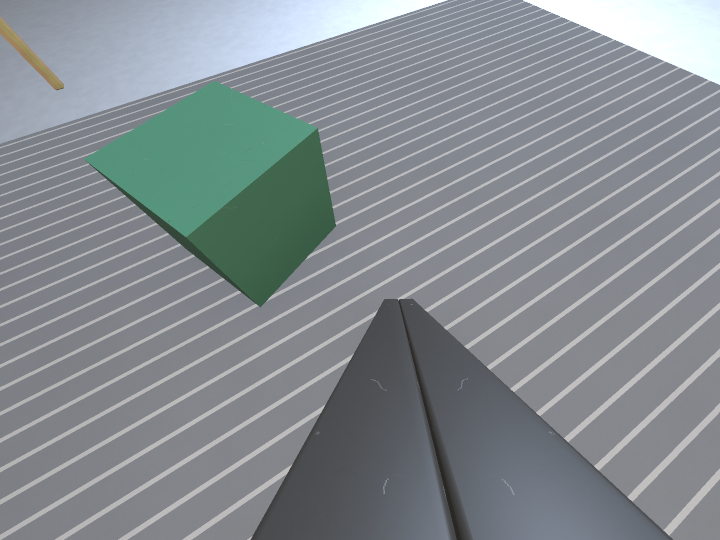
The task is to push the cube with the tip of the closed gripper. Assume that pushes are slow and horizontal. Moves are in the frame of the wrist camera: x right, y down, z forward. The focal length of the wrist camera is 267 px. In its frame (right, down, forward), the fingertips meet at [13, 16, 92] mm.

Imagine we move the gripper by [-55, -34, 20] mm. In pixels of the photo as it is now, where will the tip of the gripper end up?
[261, 226]

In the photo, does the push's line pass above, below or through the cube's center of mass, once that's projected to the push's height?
Through it

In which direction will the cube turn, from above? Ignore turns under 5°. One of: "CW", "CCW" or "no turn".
no turn
